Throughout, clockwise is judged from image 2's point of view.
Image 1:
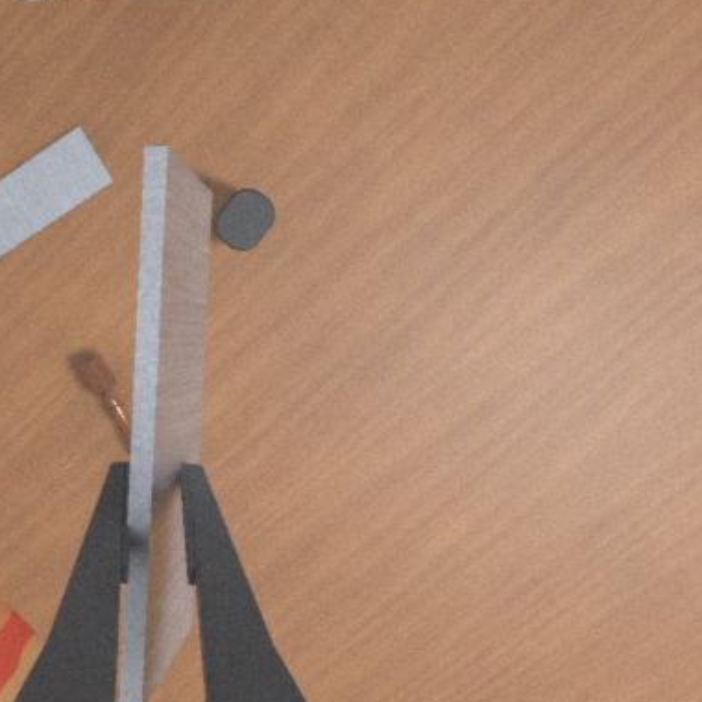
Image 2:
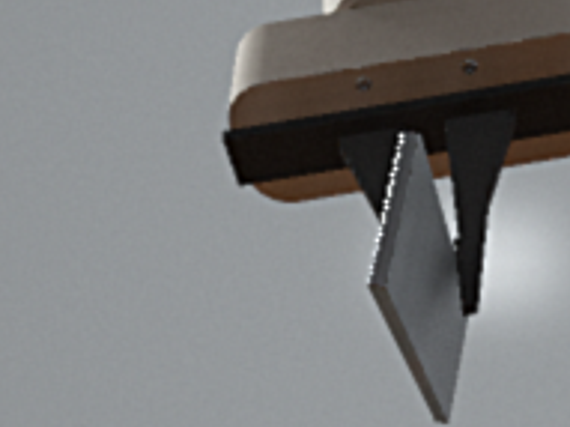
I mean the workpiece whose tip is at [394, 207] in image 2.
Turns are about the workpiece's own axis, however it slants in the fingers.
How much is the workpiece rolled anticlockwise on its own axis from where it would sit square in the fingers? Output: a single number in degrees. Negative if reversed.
-18
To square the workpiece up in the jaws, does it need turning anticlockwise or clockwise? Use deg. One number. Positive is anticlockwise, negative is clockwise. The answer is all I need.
18
